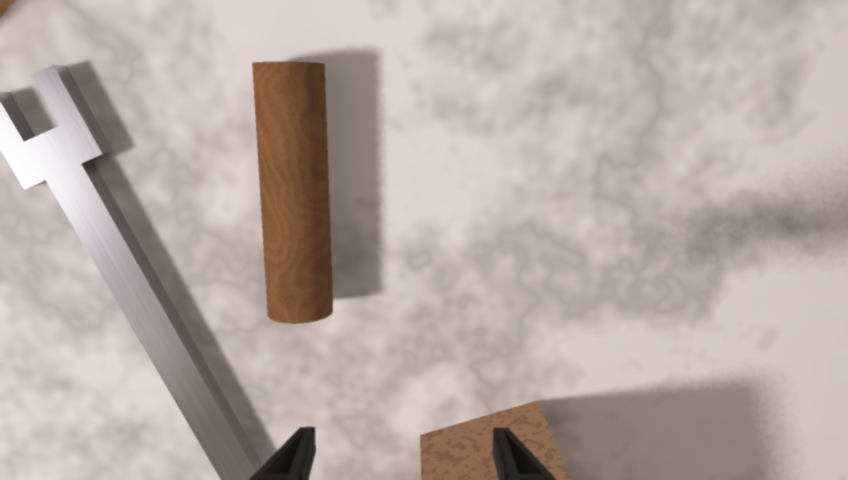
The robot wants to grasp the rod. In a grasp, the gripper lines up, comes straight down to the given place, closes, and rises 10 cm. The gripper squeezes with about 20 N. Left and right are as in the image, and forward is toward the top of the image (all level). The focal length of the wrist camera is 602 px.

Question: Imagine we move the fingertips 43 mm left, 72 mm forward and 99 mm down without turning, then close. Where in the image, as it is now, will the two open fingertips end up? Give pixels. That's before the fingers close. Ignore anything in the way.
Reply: (226, 103) and (339, 105)

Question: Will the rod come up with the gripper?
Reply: Yes

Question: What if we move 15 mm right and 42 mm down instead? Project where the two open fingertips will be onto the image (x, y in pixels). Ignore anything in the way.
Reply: (389, 359) and (525, 360)
